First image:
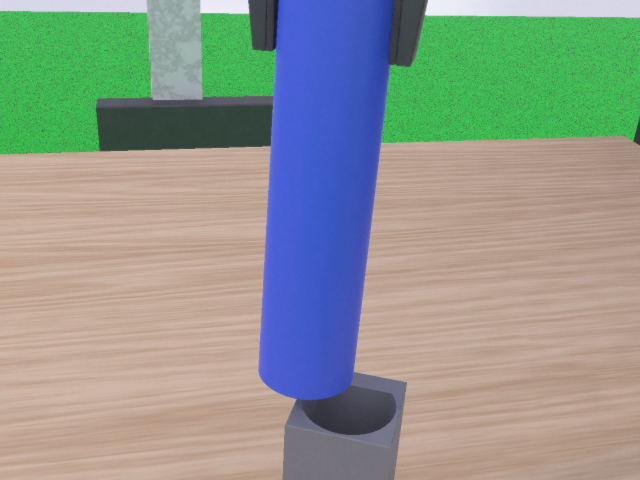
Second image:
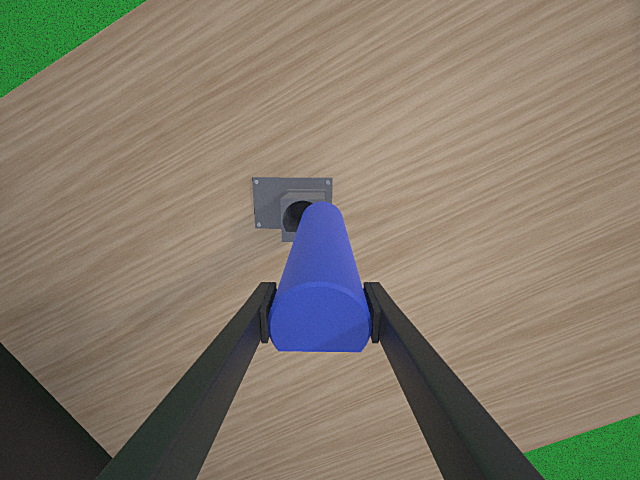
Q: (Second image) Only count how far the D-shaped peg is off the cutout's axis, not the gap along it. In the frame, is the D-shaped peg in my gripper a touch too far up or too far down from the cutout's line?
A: up

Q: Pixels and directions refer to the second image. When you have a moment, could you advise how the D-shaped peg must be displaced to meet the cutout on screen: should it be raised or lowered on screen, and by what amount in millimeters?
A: Lowered, 1 mm

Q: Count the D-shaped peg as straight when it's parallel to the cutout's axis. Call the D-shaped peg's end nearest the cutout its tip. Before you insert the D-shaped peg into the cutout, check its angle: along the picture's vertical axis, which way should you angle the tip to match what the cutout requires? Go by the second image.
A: Down

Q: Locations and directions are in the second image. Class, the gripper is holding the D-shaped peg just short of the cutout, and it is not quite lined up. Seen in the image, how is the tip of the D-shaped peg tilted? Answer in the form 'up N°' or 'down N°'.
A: up 3°

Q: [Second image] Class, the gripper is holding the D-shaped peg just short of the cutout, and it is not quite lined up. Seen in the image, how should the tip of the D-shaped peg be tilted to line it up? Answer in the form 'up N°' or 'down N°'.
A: down 3°

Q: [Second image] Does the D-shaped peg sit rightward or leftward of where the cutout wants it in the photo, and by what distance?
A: Rightward, 17 mm

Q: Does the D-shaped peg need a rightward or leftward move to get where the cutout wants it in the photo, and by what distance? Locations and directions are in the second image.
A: Leftward, 17 mm

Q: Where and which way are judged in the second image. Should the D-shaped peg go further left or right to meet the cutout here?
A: left
